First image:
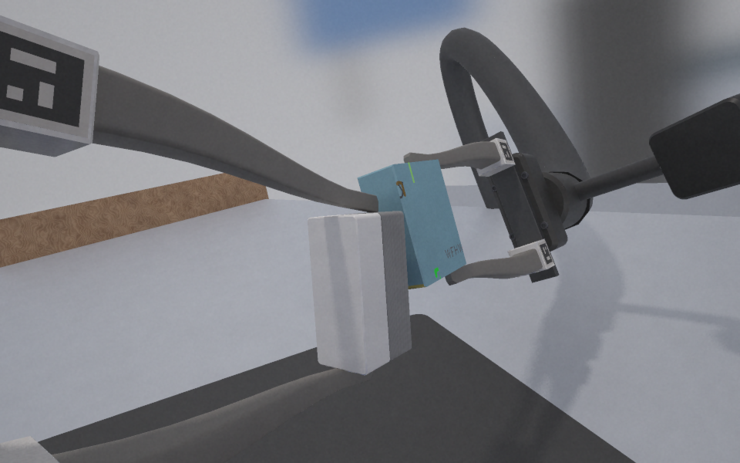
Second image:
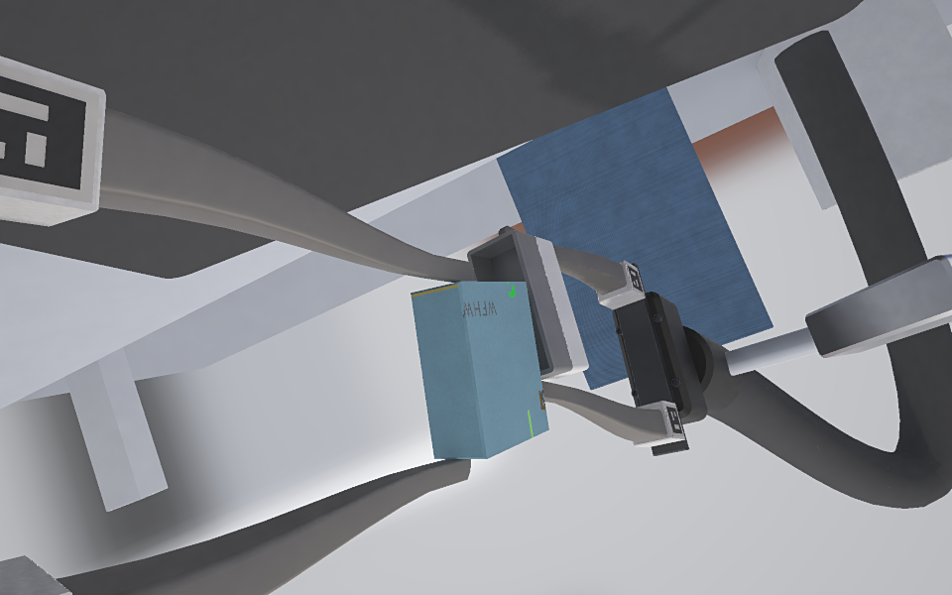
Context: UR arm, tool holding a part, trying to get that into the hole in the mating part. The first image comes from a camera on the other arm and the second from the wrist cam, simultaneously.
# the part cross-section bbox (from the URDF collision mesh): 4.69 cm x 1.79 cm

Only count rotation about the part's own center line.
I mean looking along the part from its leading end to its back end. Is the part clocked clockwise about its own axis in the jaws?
yes
